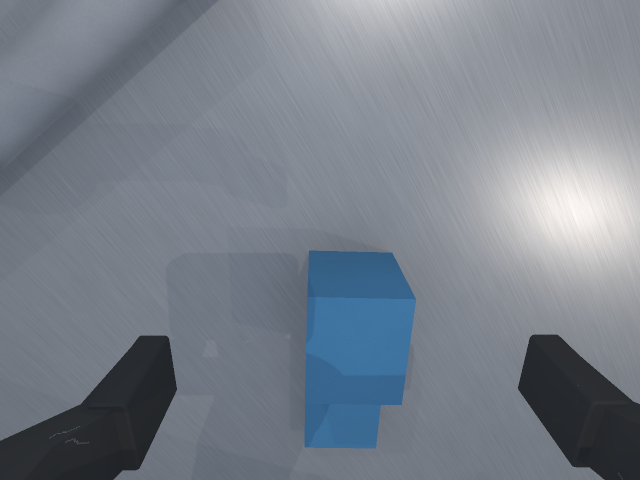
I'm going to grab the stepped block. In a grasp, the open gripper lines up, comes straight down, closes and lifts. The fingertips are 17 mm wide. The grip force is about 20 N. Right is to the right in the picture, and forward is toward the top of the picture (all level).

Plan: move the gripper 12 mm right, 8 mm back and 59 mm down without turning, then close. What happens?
It's held firmly, and lifts cleanly.

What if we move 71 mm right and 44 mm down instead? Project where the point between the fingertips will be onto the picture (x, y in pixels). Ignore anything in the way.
(516, 289)
